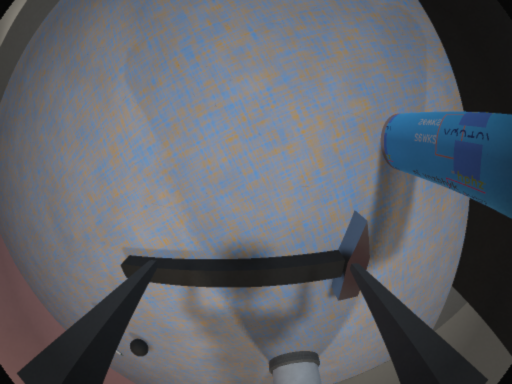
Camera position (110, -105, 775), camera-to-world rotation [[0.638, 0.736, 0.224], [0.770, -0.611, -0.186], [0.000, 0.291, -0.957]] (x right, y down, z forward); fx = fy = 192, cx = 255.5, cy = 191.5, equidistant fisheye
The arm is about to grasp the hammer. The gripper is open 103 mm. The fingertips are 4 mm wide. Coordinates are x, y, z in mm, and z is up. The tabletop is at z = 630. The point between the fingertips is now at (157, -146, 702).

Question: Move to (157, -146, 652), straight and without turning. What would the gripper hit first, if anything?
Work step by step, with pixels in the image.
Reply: Path of the gripper's tip: (253, 271) to (254, 225)
Height above the table: 72 mm to 22 mm
Nothing is in the way.
Answer: Nothing

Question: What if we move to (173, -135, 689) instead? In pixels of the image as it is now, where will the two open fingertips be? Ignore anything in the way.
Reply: (197, 259) and (366, 255)

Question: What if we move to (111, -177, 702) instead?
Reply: (84, 227) and (249, 244)

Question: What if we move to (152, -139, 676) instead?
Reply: (174, 226) and (339, 228)

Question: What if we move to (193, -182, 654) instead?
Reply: (189, 275) and (309, 277)

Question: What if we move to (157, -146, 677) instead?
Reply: (173, 240) and (334, 242)

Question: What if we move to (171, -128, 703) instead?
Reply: (195, 266) and (384, 259)

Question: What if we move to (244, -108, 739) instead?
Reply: (319, 366) and (445, 318)
